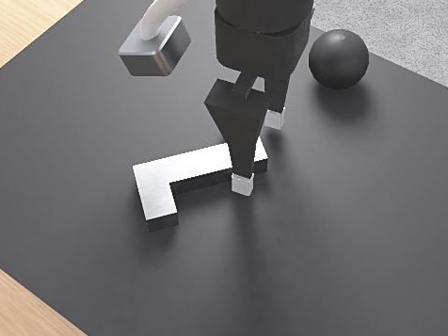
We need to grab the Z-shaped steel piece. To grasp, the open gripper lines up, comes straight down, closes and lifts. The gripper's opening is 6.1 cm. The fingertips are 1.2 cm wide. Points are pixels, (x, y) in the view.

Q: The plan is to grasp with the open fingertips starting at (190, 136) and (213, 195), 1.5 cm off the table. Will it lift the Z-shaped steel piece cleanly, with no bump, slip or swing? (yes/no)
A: yes
